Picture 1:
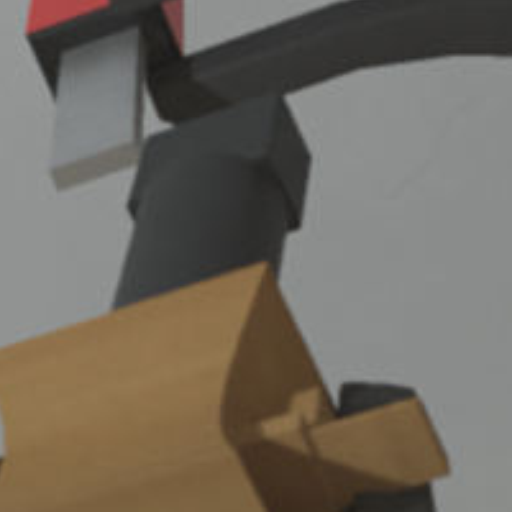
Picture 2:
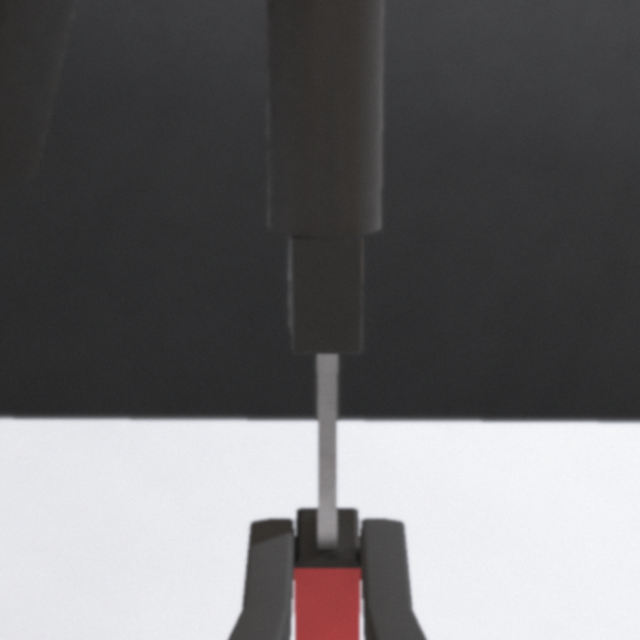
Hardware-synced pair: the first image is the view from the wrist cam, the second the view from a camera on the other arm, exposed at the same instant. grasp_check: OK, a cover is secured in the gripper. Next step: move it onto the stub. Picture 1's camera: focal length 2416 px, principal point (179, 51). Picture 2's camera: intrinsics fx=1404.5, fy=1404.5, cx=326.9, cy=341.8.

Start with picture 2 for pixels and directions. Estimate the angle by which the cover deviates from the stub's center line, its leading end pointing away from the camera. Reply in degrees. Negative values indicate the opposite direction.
-7
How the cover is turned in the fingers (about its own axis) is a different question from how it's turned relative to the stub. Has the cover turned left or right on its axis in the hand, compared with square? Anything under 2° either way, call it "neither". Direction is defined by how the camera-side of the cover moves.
right
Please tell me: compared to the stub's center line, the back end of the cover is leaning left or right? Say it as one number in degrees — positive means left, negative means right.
0
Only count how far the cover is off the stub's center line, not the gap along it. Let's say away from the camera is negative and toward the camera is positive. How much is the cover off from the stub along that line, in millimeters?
+11.1 mm
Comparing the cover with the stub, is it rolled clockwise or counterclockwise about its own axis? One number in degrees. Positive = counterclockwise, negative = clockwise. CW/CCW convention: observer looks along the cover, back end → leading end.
3
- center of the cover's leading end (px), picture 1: (228, 147)
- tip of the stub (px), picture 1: (95, 166)
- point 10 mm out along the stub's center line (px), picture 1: (90, 224)
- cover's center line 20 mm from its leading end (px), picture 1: (199, 280)
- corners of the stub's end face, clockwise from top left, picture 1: (48, 170), (132, 141), (142, 163), (57, 192)
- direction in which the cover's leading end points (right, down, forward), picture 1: [0.12, -0.42, 0.90]
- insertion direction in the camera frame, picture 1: [0.00, -0.39, 0.92]
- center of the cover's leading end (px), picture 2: (324, 338)
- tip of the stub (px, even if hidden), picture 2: (327, 333)
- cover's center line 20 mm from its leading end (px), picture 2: (324, 128)
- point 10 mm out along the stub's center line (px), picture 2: (327, 242)
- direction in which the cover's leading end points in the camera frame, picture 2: [0.00, 0.96, 0.27]
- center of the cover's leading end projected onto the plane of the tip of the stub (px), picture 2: (324, 377)
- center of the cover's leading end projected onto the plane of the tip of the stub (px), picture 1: (227, 124)
